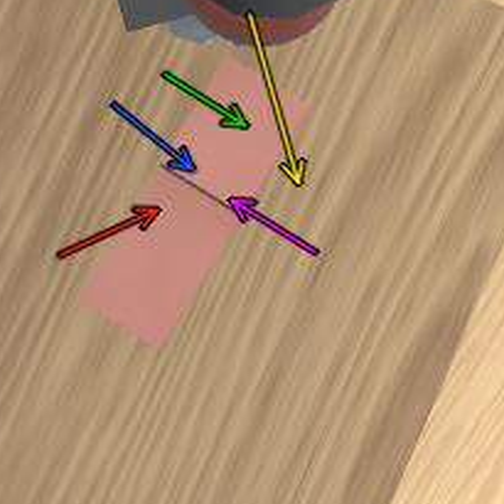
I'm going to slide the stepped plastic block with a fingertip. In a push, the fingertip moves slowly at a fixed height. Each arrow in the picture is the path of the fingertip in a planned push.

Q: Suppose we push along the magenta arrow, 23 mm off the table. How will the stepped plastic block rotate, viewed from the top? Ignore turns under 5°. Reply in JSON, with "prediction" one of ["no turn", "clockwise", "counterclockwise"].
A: {"prediction": "no turn"}
